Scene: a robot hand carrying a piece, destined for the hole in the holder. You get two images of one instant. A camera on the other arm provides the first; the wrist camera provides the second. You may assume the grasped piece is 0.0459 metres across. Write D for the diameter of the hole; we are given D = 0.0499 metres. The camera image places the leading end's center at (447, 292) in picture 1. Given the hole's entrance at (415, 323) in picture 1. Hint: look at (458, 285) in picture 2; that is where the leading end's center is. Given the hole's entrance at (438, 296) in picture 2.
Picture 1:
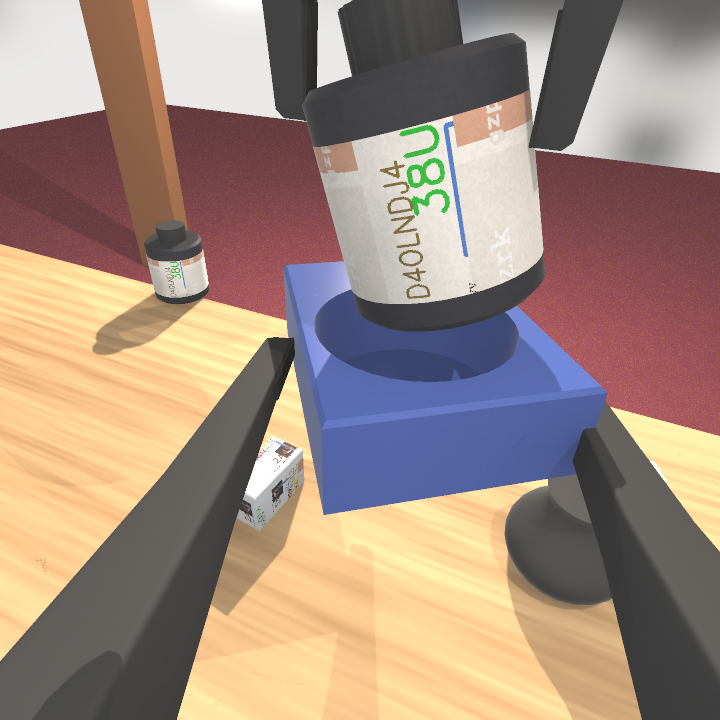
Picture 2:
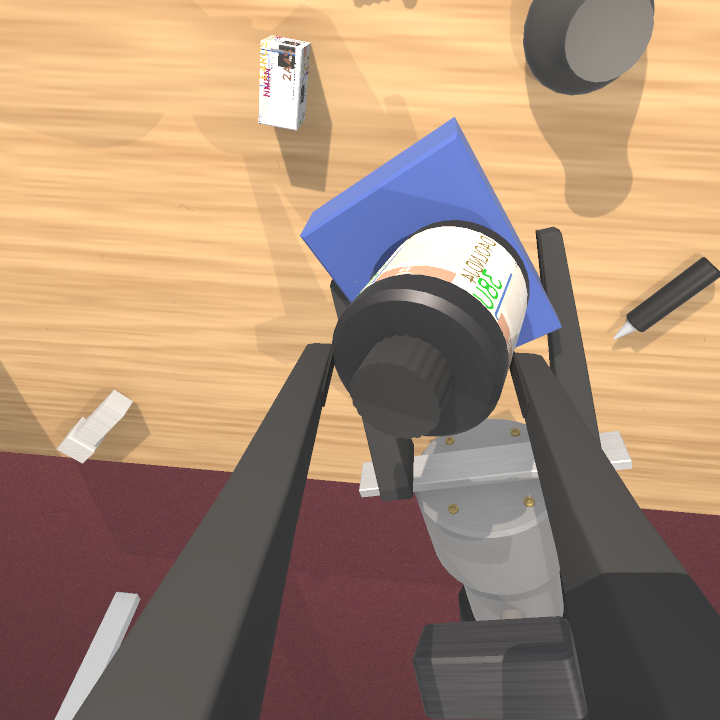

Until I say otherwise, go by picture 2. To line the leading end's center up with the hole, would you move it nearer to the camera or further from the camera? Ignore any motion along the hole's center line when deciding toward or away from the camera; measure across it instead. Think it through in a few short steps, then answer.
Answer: Picture 2: leading end at (458, 285), hole at (438, 296)
Picture 1: leading end at (447, 292), hole at (415, 323)
Let g be the gap along the axis, d the offset away from picture 2's camera, and s the offset to the right in picture 2
s ≈ 6.6 mm
In picture 2 it looks -3.3 mm out along the axis: 0.48 g + 0.88 d - 0.03 s = -3.3
In picture 1 it looks 8.3 mm out along the axis: 0.88 g - 0.47 d - 0.05 s = 8.3
Solving: g = 6.1 mm, d = -6.9 mm
Final answer: further
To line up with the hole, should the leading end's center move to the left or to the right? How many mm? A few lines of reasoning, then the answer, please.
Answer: Leading end at (458, 285), hole at (438, 296)
Gap along the axis ≈ 6.2 mm
Pushed straight in, it lands at (457, 277)
Its miss has a component of 19.5 px to the right
Scale that way ≈ 2.95 px/mm
Offset = 19.5 / 2.95 = 6.6 mm
Final answer: left, 6.6 mm
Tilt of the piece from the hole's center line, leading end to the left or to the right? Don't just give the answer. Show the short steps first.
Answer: Leading end at (458, 285)
50 mm back along its center line: (410, 372)
If it were straight, that would be at (466, 378)
The difference has a component of 55.5 px to the left
At about 4.0 px/mm, that's 55.5 / 4.0 = 13.9 mm
Its tail end leans asin(13.9 / 50) = 16° that way, so its leading end points to the right
Final answer: right
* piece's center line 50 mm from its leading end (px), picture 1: (407, 67)
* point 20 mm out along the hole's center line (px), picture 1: (422, 245)
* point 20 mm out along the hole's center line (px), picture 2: (439, 326)
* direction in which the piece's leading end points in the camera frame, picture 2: [0.39, -0.55, 0.74]
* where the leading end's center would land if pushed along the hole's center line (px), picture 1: (445, 314)
